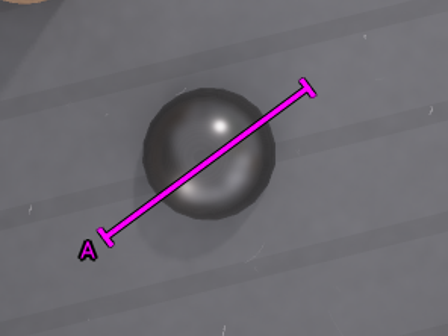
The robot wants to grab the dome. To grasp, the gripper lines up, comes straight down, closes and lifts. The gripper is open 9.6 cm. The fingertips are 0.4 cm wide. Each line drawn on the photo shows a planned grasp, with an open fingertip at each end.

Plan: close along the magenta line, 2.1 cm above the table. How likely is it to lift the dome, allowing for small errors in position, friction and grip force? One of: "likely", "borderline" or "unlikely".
unlikely
